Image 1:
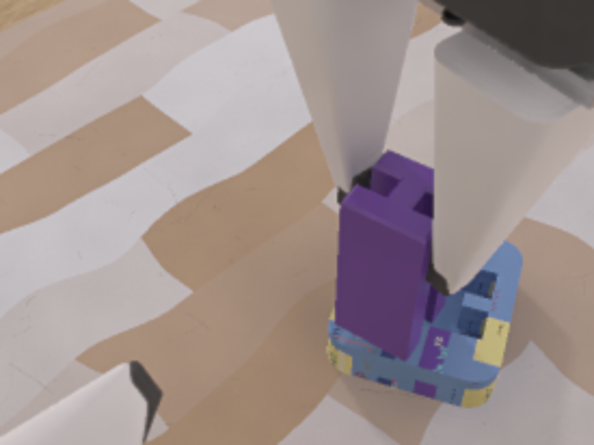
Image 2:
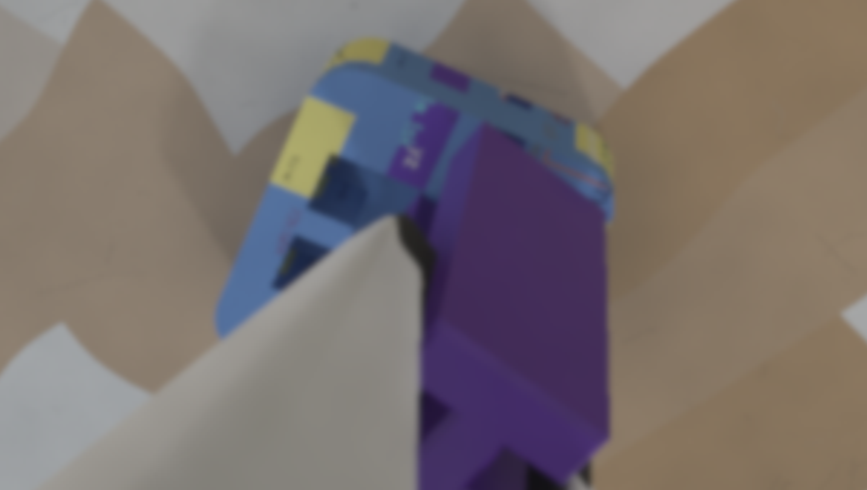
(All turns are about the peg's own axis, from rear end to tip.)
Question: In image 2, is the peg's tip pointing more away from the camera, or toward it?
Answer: Away

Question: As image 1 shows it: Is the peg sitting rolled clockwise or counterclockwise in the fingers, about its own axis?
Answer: Counterclockwise
